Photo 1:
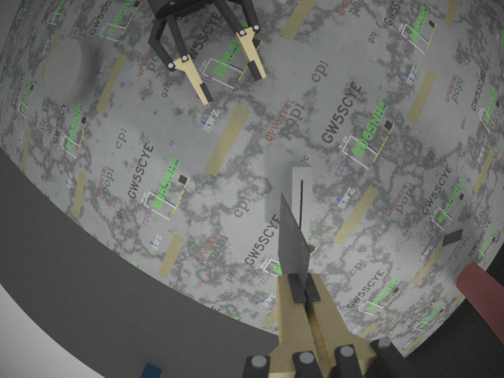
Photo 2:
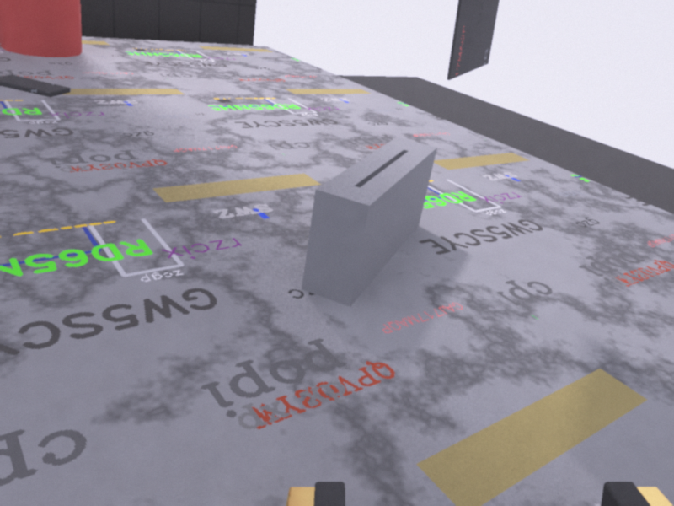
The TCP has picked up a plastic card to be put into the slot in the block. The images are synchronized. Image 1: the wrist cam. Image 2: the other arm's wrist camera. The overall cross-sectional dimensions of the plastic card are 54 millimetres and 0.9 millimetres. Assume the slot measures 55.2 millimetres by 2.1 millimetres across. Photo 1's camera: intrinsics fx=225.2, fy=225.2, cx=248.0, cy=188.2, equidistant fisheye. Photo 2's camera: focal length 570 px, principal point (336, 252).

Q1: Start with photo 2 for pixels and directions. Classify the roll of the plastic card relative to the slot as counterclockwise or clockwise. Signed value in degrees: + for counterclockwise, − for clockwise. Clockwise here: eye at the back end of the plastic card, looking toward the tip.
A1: -2
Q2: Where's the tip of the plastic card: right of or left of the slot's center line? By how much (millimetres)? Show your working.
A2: Tip at (469, 71), slot at (384, 166)
Gap along the axis ≈ 39.2 mm
Pushed straight in, it lands at (442, 182)
Its miss has a component of 60.1 px right
Scale that way ≈ 2.75 px/mm
Offset = 60.1 / 2.75 = 21.9 mm
Answer: 21.9 mm right
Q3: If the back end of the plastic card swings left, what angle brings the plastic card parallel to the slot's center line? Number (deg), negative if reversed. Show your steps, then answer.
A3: Tip at (469, 71)
10 mm back along its center line: (475, 38)
If it were straight, that would be at (477, 39)
The difference has a component of 2.7 px left
At about 3.15 px/mm, that's 2.7 / 3.15 = 0.9 mm
Its back end leans asin(0.9 / 10) = 5° that way, so its tip points right
Answer: -5
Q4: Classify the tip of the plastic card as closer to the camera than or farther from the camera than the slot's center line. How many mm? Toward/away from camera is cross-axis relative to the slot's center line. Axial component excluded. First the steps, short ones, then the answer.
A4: Photo 2: tip at (469, 71), slot at (384, 166)
Photo 1: tip at (279, 225), slot at (301, 207)
Let g be the gap along the axis, d the offset away from photo 2's camera, and s the offset to the right in photo 2
s ≈ 21.9 mm
In photo 2 it looks 35.5 mm out along the axis: 0.95 g + 0.31 d - 0.02 s = 35.5
In photo 1 it looks 6.8 mm out along the axis: 0.37 g + 0.92 d - 0.15 s = 6.8
Solving: g = 39.4 mm, d = -4.9 mm
Answer: 4.9 mm closer
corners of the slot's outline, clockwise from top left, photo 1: (300, 180), (303, 180), (300, 233), (298, 233)
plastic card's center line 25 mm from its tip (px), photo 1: (284, 239)
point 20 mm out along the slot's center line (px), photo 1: (304, 215)
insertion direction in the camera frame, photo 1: [0.09, -0.26, 0.96]
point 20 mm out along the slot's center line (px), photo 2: (394, 113)
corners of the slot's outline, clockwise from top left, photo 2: (354, 185), (403, 149), (408, 151), (360, 187)
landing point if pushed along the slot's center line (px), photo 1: (278, 208)
